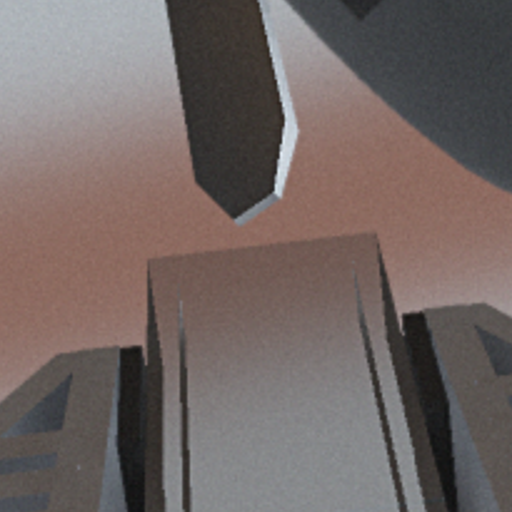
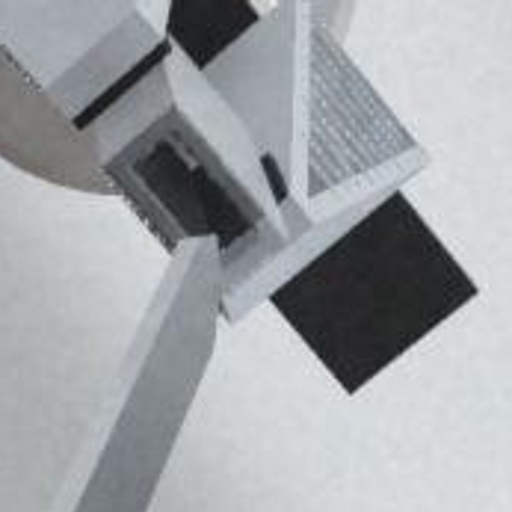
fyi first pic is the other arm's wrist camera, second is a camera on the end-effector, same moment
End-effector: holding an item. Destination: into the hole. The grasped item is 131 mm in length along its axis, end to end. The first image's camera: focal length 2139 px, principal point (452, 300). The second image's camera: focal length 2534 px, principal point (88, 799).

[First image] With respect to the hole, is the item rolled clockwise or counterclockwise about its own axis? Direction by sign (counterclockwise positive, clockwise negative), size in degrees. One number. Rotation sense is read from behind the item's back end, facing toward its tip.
-33
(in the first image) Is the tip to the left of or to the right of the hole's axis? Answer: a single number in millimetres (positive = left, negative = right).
0.1
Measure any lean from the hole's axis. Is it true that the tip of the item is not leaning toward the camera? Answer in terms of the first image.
Yes
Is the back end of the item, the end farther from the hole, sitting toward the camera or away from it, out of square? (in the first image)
Toward the camera
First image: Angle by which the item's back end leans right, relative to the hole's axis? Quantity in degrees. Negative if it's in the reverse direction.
-3
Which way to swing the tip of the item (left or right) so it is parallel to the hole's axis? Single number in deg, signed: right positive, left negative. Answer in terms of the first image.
-3
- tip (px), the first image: (256, 209)
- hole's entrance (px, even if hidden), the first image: (268, 297)
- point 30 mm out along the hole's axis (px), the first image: (253, 171)
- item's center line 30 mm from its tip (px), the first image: (221, 28)
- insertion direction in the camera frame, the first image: [0.13, 0.40, -0.91]
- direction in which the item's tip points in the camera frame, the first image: [0.19, 0.64, -0.74]
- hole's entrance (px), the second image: (197, 204)
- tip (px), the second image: (214, 257)
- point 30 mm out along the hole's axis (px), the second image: (220, 288)
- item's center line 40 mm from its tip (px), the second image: (121, 463)
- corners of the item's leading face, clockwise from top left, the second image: (206, 234), (216, 234), (221, 281), (211, 281)
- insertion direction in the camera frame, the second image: [-0.03, -0.46, 0.89]
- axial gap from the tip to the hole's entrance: 20.7 mm
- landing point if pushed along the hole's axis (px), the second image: (198, 202)
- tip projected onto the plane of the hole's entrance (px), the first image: (267, 300)
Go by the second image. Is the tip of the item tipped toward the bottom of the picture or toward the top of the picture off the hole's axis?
up
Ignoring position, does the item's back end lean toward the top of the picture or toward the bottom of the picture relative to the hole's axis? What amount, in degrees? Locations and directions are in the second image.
down, 9 deg
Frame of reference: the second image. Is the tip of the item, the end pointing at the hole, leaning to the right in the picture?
Yes
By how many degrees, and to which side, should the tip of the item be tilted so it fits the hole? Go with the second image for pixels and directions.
15° to the left
